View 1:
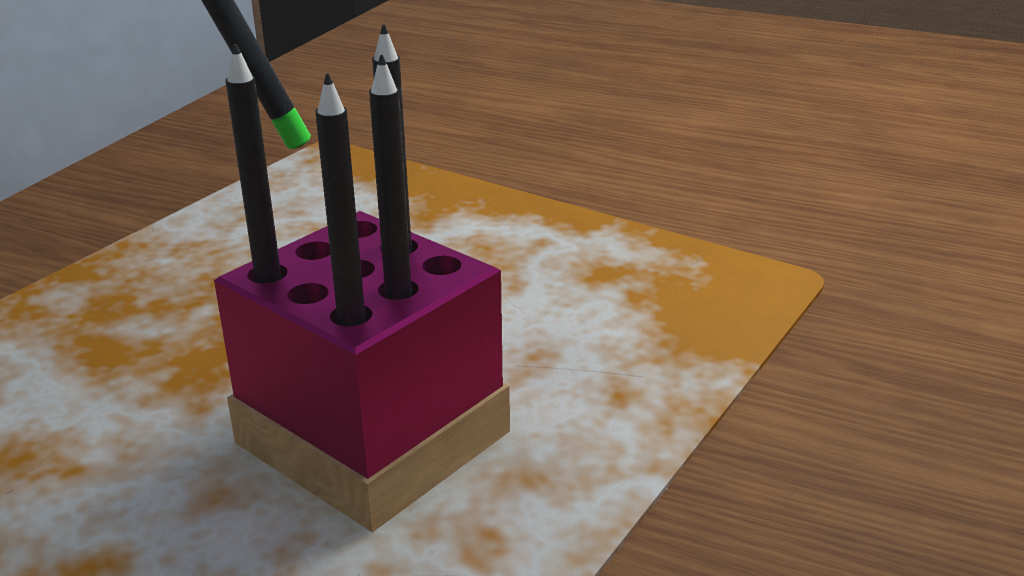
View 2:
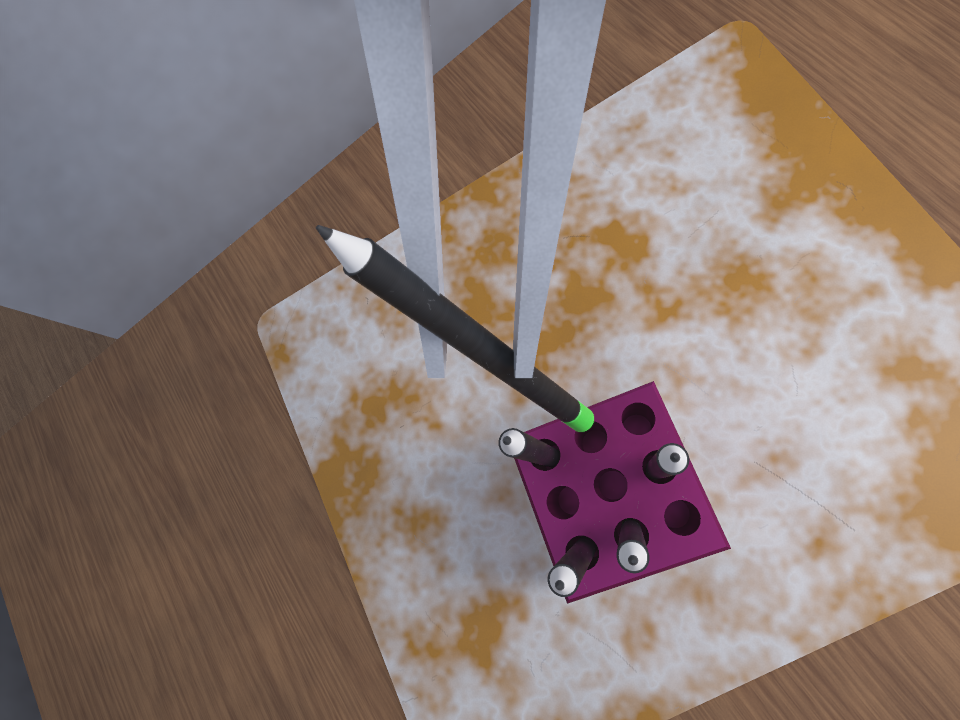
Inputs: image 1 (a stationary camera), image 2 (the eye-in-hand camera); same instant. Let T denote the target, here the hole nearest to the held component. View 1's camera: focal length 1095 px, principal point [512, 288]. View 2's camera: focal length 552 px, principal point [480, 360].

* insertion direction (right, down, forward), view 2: [0.25, 0.22, 0.94]
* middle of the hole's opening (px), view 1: [314, 250]
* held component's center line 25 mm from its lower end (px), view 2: [552, 398]
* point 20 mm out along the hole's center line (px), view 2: [587, 432]
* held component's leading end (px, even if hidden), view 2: [583, 420]
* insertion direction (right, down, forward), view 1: [0.01, 0.86, 0.51]
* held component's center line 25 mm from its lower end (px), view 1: [264, 81]
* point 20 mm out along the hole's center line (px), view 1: [309, 201]
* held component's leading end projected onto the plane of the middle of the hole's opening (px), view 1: [312, 247]
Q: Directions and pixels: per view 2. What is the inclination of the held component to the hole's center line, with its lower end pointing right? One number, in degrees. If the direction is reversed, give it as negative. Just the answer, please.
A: +20
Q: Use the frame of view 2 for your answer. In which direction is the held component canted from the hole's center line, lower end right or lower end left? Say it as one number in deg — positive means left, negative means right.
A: -20
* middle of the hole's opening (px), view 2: [590, 436]
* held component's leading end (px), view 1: [300, 144]
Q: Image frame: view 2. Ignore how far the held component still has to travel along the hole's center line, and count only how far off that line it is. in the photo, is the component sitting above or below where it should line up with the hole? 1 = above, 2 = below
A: 1
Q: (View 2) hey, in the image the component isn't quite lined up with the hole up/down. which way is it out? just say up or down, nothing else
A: up
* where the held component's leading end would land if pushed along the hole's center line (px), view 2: [590, 431]
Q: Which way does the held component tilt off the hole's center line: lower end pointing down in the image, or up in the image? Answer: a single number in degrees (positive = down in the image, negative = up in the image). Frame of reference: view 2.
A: +12
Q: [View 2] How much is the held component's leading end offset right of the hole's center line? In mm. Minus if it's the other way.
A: 0
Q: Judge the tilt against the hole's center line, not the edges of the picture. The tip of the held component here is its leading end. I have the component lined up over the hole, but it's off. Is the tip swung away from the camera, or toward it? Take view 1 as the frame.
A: Toward the camera.
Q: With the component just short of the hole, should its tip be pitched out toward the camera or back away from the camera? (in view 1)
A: Back away from the camera
